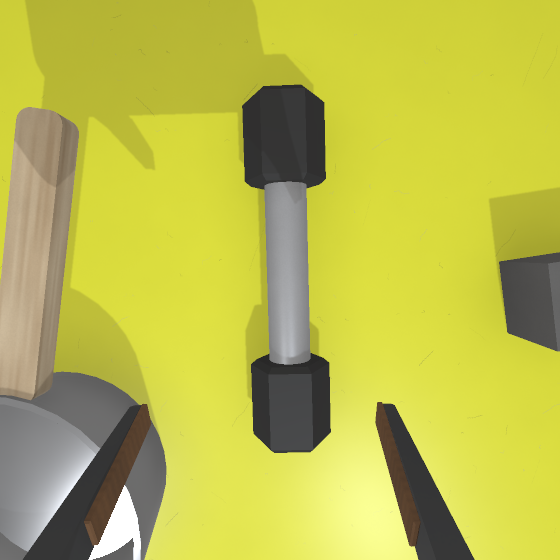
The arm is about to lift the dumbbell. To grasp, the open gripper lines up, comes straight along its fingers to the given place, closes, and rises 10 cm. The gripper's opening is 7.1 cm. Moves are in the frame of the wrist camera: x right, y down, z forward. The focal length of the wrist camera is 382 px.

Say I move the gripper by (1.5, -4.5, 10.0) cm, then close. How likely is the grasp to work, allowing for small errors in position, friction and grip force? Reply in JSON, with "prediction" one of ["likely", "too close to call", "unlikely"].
{"prediction": "likely"}

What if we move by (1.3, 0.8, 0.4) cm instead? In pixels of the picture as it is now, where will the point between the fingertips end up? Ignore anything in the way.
(303, 432)

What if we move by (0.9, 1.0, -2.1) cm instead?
(293, 478)

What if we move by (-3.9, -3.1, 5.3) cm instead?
(180, 302)
